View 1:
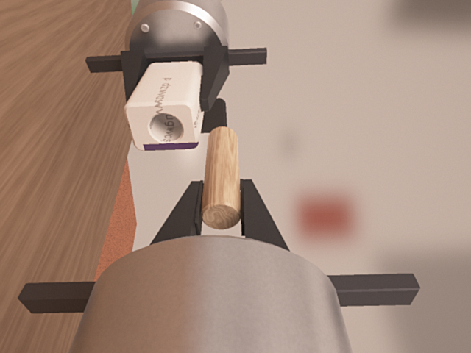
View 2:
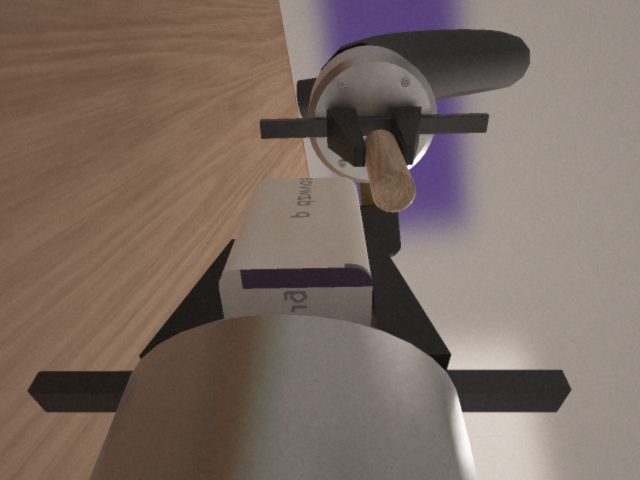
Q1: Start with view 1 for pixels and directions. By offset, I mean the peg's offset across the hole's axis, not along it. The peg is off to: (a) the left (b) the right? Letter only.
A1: b

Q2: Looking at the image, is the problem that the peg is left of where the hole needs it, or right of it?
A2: It's right of it.
